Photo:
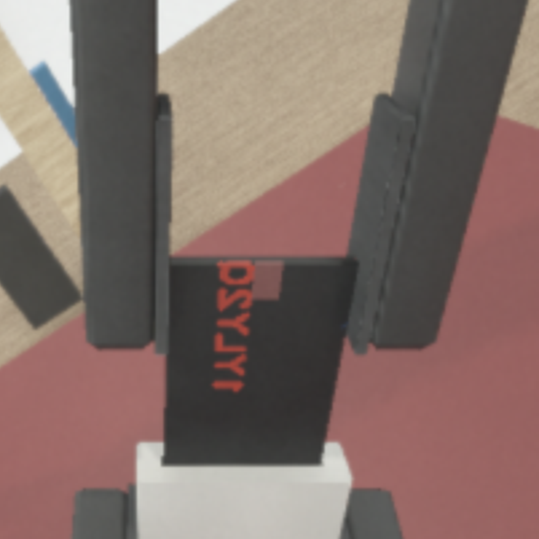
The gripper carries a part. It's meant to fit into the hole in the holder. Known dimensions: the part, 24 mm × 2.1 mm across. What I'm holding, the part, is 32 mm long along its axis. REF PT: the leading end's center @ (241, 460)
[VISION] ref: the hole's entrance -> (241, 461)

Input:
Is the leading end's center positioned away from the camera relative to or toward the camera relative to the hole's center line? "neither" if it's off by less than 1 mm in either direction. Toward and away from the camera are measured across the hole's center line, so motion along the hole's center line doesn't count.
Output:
neither

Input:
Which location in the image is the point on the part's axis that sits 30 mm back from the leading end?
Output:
(261, 273)

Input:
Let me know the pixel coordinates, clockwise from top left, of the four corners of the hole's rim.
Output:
(160, 456), (320, 456), (324, 467), (160, 467)

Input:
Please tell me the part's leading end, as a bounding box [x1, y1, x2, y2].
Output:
[163, 456, 321, 464]

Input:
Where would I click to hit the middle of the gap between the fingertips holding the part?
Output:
(255, 334)

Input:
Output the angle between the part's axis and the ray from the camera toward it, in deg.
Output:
53°

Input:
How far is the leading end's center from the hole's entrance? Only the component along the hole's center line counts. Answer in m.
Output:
0.000 m

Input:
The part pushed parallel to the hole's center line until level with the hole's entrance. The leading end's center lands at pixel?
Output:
(241, 461)

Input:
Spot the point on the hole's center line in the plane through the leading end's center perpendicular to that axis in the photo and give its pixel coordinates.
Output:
(241, 460)
